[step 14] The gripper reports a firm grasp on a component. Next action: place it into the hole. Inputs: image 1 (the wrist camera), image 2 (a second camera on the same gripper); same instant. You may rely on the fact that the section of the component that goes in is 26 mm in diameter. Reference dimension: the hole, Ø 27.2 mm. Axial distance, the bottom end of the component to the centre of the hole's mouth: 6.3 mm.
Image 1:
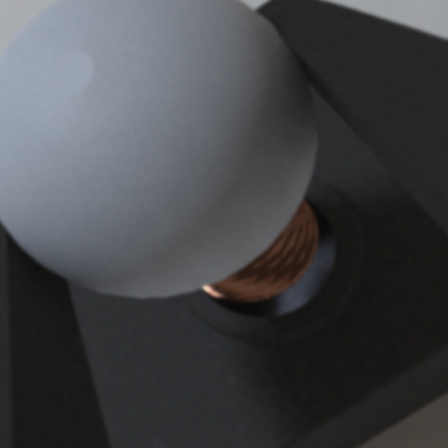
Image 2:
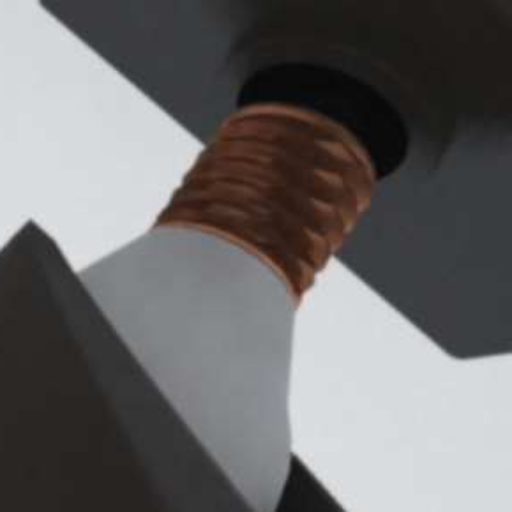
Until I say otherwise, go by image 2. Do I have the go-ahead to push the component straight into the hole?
Yes. It's lined up and straight, so guide it straight in.
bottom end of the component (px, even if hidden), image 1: (249, 239)
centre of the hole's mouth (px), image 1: (260, 250)
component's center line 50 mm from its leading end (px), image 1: (153, 151)
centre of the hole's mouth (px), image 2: (318, 126)
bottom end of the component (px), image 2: (296, 156)
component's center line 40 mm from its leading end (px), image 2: (164, 353)
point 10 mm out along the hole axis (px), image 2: (286, 173)
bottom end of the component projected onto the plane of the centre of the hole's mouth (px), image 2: (316, 127)
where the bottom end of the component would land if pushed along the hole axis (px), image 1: (259, 248)
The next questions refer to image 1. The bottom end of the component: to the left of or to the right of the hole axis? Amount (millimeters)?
0 mm
